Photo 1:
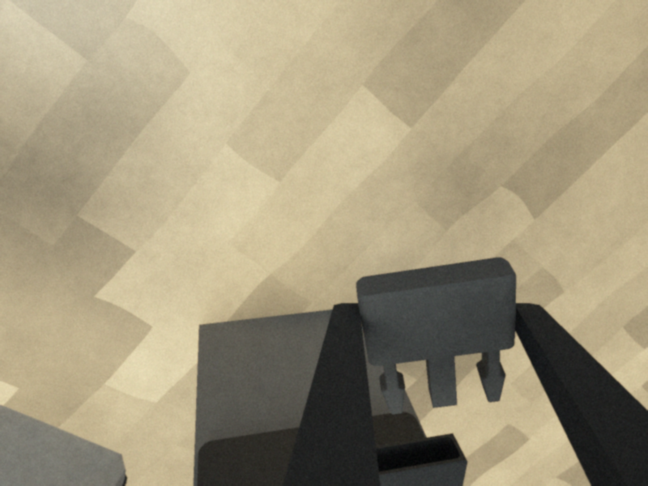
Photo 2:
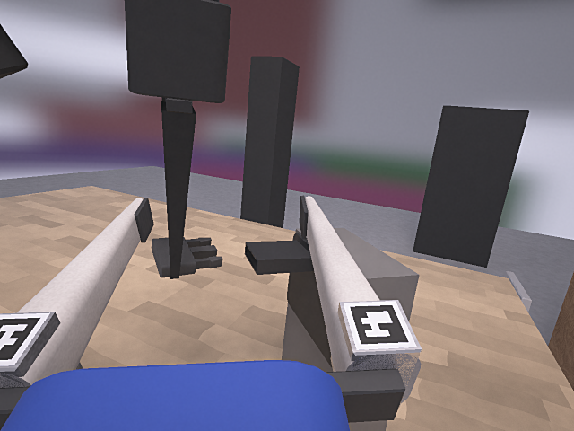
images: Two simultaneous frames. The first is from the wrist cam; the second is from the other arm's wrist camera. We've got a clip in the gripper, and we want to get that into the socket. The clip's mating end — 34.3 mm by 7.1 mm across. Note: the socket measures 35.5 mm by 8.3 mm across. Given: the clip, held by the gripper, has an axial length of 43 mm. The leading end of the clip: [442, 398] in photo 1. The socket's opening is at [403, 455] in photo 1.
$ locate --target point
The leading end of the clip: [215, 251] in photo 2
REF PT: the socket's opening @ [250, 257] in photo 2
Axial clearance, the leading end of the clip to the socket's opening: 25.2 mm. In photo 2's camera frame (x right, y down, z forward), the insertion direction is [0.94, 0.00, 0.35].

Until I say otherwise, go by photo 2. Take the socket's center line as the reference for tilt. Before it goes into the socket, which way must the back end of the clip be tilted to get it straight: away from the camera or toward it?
The back end must be tilted 10° away from the camera.
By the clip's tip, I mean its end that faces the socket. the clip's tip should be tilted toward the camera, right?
yes
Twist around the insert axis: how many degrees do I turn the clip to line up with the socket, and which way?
11°, counterclockwise
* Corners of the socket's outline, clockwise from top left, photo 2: [245, 244], [257, 261], [256, 272], [244, 253]
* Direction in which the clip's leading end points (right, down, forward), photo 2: [0.86, -0.04, 0.51]
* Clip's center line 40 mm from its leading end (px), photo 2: [160, 256]
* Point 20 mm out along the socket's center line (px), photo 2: [224, 258]
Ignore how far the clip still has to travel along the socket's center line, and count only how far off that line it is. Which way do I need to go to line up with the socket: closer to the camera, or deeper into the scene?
Closer to the camera.
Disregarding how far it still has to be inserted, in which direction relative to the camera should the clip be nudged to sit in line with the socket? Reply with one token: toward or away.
toward
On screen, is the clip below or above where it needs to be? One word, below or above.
above
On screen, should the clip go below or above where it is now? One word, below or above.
below
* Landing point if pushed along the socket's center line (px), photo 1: [433, 457]
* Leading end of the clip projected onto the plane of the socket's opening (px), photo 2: [247, 250]
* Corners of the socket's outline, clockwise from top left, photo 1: [344, 453], [450, 436], [461, 457], [351, 476]
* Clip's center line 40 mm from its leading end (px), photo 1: [434, 287]
